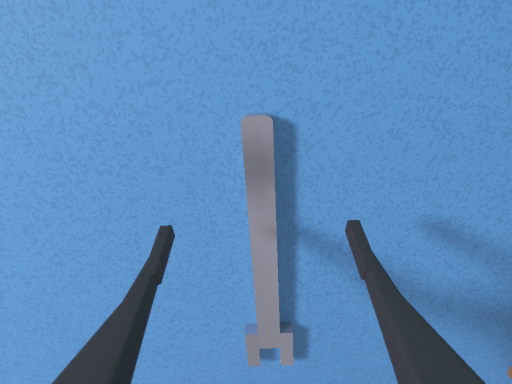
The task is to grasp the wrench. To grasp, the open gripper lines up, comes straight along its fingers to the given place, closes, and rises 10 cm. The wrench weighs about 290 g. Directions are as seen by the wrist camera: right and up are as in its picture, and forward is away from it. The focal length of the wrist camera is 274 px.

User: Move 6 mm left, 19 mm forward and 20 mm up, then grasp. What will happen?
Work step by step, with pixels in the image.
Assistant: Open fingertips: [172, 188] and [322, 184]
Their height above the table: 18 mm
Way in: clear.
Between the pads: nothing. They close 7 mm short of it.
Answer: The fingers miss it, and close on air.
